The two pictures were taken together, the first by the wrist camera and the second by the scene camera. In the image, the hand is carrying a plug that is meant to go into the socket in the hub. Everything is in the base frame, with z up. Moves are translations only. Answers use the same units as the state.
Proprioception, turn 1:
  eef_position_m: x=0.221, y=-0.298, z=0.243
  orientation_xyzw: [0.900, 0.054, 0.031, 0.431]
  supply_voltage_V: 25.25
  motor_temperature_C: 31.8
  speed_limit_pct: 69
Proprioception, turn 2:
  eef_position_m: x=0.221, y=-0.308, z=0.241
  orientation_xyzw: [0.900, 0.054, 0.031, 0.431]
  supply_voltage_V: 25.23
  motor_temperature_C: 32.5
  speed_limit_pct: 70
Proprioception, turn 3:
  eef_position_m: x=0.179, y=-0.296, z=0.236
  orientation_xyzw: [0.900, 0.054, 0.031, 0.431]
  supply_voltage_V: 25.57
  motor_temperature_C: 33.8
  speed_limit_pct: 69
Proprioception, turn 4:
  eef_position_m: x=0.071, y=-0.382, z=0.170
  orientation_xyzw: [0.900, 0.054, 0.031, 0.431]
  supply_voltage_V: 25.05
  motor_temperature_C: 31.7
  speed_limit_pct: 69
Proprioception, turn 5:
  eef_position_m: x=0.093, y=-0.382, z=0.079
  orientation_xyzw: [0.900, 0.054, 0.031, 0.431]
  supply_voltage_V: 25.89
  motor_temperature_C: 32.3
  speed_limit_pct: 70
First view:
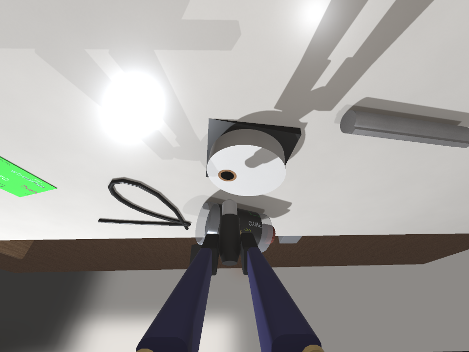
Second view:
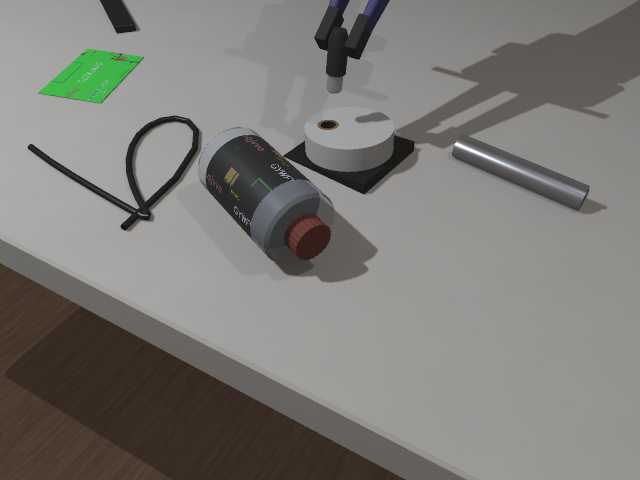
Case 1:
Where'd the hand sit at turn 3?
x=0.179, y=-0.296, z=0.236

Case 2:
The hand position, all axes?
x=0.093, y=-0.382, z=0.079
